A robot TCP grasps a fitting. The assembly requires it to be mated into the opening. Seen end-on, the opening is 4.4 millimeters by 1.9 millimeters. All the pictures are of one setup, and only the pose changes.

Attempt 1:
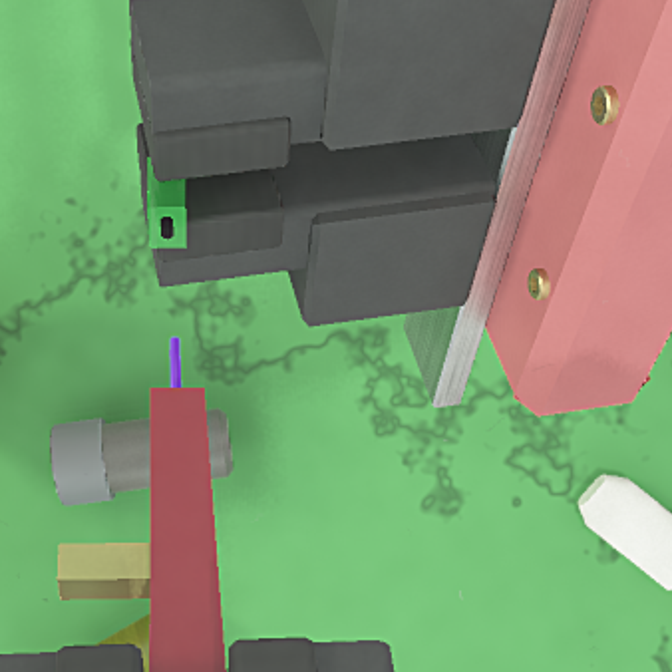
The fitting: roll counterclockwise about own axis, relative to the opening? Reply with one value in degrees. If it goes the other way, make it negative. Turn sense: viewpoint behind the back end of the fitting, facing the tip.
-3

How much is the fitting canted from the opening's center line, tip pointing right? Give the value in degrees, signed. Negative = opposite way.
-2

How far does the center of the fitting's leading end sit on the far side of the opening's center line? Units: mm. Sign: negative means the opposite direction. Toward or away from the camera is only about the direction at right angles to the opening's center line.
0
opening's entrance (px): (167, 227)
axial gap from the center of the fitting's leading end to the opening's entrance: 22 mm

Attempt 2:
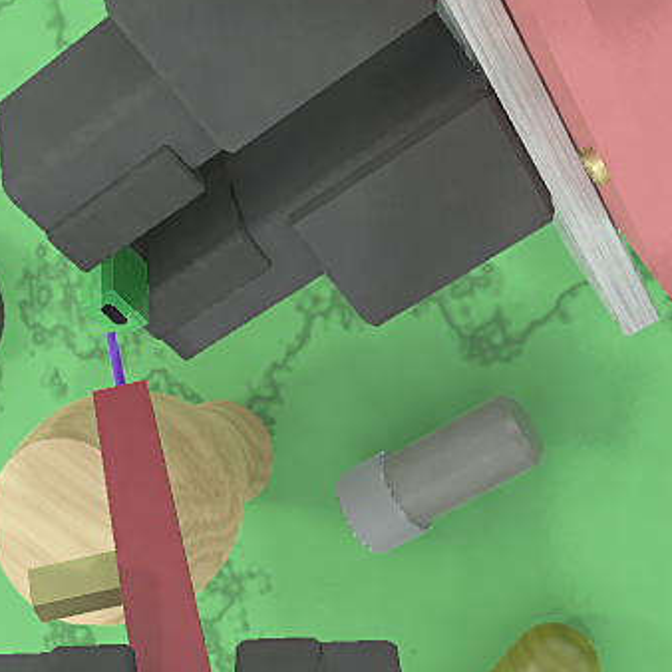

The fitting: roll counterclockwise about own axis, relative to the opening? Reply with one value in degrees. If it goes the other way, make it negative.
-28

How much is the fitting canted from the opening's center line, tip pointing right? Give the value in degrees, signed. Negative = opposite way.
-9

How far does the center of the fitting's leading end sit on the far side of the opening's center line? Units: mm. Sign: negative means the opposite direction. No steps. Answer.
+3
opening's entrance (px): (114, 315)
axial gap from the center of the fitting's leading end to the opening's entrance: 2 mm

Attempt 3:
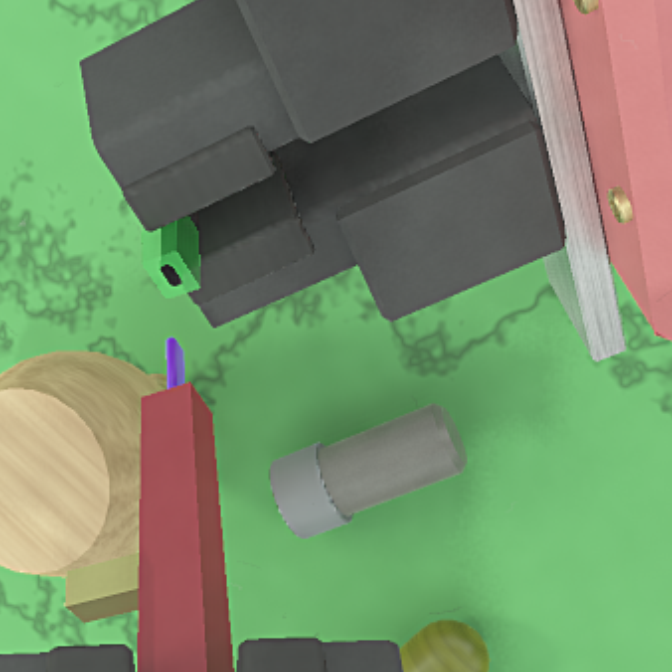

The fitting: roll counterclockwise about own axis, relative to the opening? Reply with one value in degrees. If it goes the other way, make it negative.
-1

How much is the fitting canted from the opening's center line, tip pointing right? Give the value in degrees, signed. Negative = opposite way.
-2

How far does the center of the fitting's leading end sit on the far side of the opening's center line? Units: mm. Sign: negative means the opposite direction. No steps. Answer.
+1
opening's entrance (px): (171, 275)
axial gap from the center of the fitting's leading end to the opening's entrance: 12 mm
